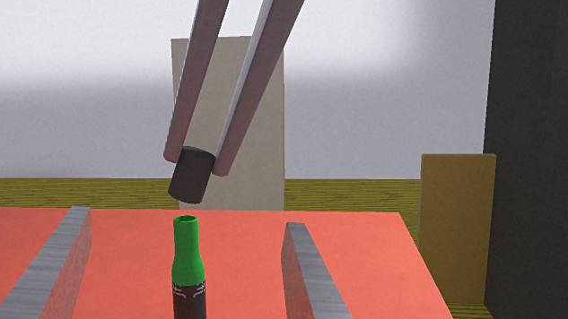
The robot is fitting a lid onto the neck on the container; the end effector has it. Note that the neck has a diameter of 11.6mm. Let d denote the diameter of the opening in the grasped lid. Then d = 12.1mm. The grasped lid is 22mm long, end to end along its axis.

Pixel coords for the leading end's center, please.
(184, 196)
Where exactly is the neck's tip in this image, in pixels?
(185, 218)
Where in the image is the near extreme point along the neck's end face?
(185, 222)
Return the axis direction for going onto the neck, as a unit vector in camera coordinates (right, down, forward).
[0.03, 0.97, 0.24]
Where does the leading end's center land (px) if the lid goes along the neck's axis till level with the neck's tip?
(185, 219)
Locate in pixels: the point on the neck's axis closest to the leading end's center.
(184, 196)
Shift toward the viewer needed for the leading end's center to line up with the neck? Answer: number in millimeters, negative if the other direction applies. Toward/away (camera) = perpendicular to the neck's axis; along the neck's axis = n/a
-1.0
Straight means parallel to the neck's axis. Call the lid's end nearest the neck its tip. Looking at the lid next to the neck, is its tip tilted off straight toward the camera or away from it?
Its tip is tilted off away from the camera.
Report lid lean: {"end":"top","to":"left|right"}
{"end":"top","to":"right"}
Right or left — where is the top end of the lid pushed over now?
It is pushed over to the right.
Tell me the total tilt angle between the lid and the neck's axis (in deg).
20
